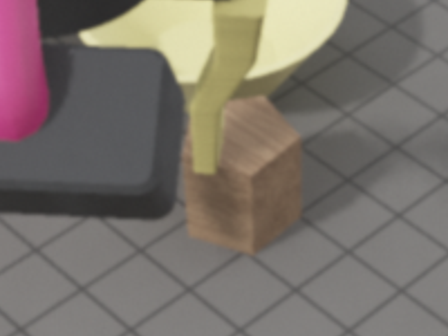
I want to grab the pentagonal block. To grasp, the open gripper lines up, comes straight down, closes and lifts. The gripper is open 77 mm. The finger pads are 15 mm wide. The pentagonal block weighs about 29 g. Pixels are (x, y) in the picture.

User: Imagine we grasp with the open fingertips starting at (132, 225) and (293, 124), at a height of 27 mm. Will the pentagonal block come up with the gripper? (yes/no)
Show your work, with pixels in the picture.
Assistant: Way in: clear.
The fingers overlap it by 14 mm from their tips.
Width at the pads: 41 mm
Once gripped, the pads press on it head-on.
Weight: about 29 g
Center of mass: (239, 174), 2 mm horizontally from the middle of where it's gripped
The pads can hold that.
Answer: yes
